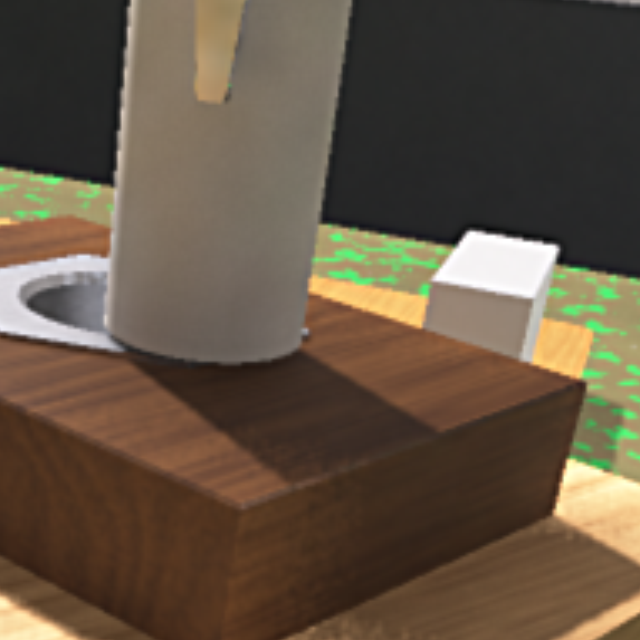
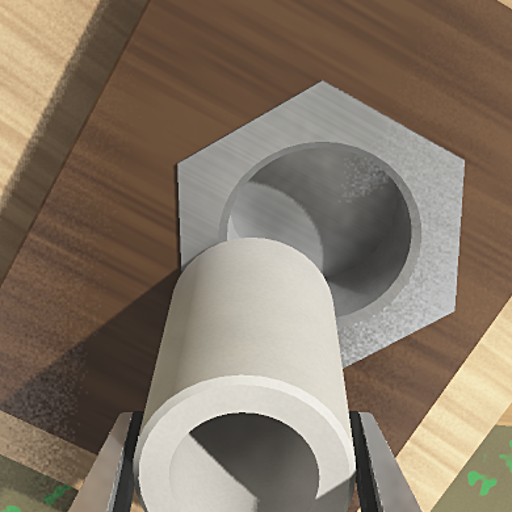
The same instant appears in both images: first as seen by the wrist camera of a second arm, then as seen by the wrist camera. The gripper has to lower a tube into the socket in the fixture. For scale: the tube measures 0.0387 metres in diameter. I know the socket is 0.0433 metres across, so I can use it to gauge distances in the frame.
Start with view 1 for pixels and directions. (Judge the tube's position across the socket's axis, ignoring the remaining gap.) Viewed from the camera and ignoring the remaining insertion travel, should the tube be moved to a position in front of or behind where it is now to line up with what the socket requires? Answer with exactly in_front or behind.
behind
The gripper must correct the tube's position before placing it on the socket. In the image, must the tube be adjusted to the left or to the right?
To the left
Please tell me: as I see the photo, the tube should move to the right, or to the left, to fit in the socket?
To the left
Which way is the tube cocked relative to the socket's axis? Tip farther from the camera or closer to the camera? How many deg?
farther, 1°
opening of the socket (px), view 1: (130, 303)
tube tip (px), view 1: (202, 328)
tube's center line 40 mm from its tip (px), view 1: (226, 118)
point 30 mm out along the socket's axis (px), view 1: (146, 155)
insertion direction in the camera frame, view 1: [-0.09, 0.88, 0.46]
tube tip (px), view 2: (252, 313)
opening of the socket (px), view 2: (319, 239)
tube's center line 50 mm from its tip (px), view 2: (246, 429)
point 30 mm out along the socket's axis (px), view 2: (330, 294)
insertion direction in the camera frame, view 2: [0.00, -0.33, 0.94]
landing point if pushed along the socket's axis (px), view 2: (252, 310)
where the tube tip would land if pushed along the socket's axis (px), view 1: (201, 338)
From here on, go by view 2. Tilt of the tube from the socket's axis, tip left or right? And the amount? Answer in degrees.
right, 1°
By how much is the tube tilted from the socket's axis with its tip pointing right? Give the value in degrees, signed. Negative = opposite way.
1
